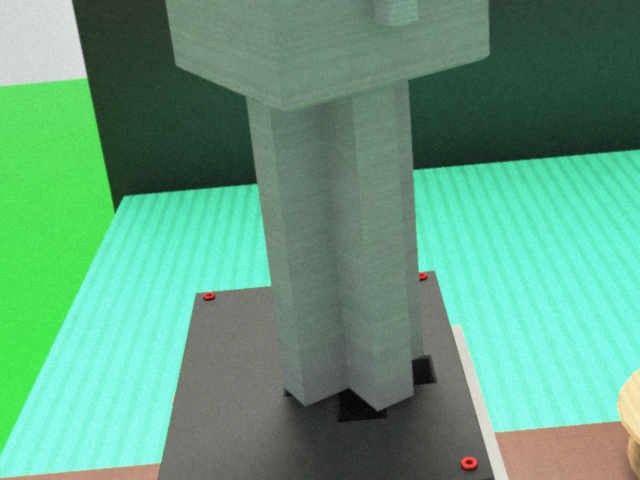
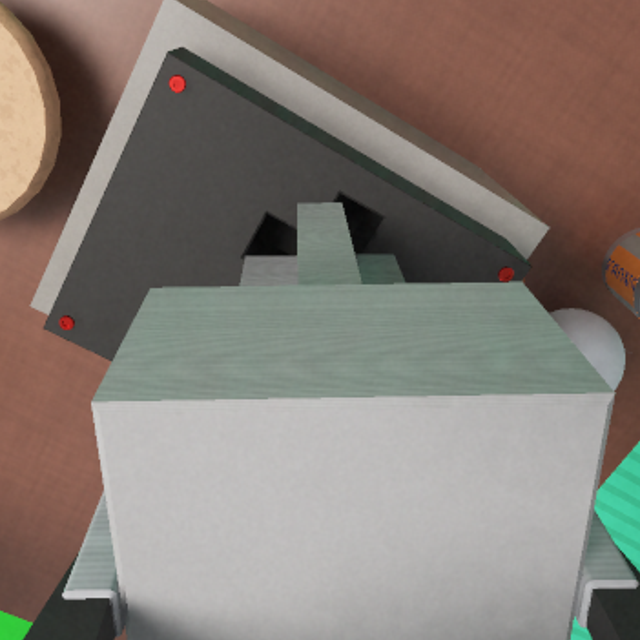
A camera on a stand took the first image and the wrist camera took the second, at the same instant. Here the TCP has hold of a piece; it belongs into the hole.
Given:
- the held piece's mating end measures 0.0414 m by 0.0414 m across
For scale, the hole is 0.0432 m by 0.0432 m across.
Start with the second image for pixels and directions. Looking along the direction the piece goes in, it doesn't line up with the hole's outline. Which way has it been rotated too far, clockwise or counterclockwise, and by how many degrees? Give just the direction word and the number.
counterclockwise 30.2

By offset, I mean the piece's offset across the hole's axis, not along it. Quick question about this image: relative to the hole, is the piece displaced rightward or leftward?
It's displaced leftward.

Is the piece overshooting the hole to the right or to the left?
left
